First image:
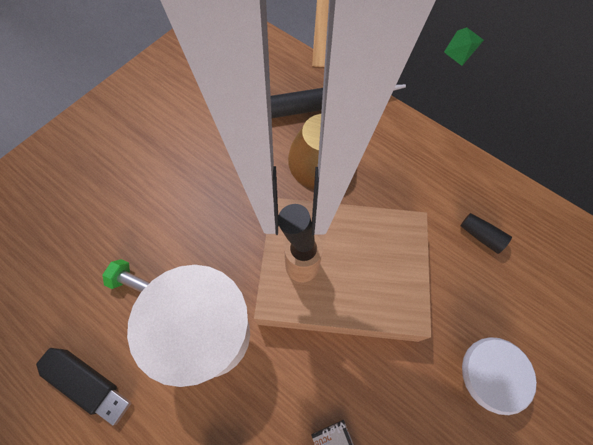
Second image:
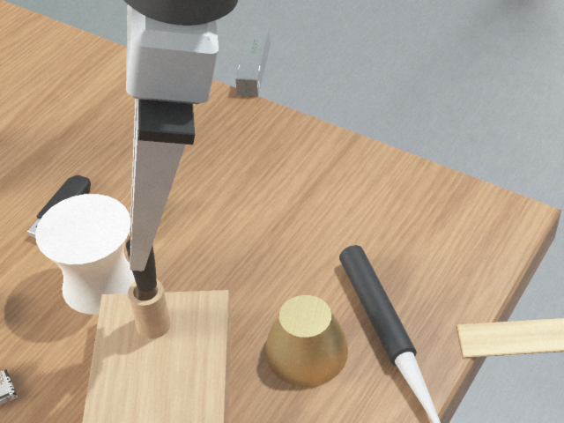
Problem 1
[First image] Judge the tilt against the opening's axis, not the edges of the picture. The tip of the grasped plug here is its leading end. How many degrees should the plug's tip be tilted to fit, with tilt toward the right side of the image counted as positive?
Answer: -10°

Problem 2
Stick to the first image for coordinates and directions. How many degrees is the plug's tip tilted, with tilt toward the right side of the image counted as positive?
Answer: 10°

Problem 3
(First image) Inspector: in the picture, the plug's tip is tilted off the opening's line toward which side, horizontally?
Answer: Right

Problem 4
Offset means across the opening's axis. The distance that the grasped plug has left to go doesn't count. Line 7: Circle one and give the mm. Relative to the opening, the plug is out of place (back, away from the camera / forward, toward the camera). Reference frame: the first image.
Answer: Back, away from the camera, 1.4 mm

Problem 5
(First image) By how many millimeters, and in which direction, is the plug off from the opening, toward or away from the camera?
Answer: 1.4 mm away from the camera

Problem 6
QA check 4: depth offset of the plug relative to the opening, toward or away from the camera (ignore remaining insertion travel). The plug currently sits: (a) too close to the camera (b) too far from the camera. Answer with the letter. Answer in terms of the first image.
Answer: b
